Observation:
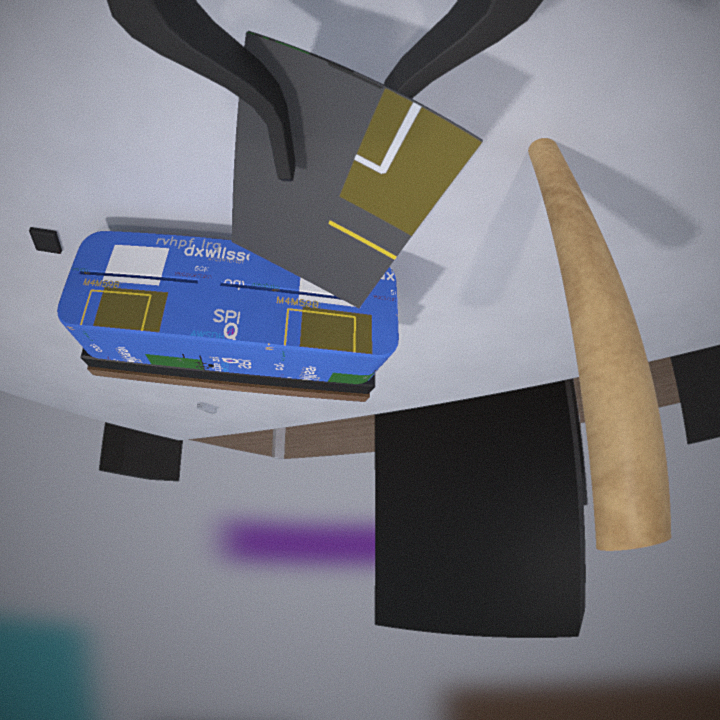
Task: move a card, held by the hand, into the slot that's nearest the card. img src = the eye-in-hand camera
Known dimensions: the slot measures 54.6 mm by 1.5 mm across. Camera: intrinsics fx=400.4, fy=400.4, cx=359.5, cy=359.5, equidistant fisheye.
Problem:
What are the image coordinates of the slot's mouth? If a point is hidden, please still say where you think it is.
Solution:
(287, 290)
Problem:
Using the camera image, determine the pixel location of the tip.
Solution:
(294, 273)
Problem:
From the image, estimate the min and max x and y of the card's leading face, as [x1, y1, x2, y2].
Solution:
[234, 242, 356, 307]
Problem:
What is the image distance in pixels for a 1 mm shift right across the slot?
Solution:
2.4
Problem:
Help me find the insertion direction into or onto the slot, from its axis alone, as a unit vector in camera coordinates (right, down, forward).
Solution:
[-0.26, 0.35, 0.90]
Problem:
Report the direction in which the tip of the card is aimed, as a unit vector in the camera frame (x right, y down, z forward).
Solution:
[-0.28, 0.28, 0.92]
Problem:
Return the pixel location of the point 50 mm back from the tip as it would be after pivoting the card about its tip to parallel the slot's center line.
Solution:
(318, 174)
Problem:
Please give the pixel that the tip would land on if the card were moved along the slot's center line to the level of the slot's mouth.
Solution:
(289, 296)
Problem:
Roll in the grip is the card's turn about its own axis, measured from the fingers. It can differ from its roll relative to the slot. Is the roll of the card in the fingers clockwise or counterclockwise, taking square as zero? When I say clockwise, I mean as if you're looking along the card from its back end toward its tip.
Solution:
Clockwise
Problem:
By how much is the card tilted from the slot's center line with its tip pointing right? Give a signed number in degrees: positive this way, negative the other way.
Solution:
-2
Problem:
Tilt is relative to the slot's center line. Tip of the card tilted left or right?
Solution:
Left
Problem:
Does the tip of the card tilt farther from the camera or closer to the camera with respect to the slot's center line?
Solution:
Farther
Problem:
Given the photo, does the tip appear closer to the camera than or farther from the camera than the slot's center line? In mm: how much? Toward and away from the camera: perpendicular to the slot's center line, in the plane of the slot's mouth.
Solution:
Closer, 2 mm
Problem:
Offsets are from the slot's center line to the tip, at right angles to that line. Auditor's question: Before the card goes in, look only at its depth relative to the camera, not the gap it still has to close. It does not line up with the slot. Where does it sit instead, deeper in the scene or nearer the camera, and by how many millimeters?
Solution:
Nearer the camera, 2 mm
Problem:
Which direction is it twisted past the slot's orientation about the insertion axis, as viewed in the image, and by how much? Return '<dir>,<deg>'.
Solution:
clockwise,22
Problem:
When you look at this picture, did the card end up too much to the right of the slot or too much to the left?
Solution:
right
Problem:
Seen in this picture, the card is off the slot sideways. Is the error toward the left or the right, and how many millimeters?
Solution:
Toward the right, 2 mm
